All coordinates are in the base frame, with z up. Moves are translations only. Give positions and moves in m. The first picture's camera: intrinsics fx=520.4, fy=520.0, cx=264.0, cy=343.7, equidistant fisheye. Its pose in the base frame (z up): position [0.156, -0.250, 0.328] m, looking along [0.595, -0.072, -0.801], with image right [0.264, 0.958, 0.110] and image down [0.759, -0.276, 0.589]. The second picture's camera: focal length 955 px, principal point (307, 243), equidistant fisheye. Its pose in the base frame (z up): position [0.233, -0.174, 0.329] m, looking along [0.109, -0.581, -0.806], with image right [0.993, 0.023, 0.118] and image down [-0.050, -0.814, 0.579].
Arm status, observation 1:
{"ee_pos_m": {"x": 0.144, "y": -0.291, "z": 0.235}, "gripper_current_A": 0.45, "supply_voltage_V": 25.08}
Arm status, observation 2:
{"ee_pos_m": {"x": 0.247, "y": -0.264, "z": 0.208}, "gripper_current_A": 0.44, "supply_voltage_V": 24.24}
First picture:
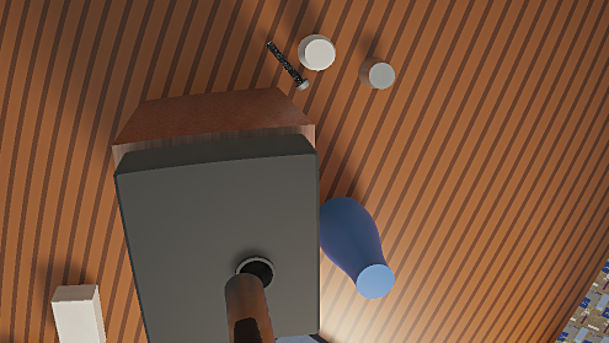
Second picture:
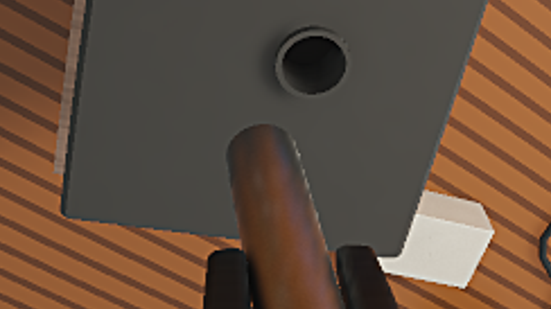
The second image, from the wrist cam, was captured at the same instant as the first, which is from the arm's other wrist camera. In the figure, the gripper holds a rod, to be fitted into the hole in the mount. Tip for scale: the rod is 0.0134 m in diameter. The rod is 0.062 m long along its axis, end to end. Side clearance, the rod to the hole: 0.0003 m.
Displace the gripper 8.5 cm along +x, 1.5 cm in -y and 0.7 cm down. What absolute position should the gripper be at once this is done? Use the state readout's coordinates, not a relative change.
{"x": 0.332, "y": -0.279, "z": 0.201}
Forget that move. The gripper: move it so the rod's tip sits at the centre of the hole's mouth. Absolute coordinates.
{"x": 0.261, "y": -0.261, "z": 0.176}
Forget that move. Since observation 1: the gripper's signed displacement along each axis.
{"x": 0.103, "y": 0.027, "z": -0.027}
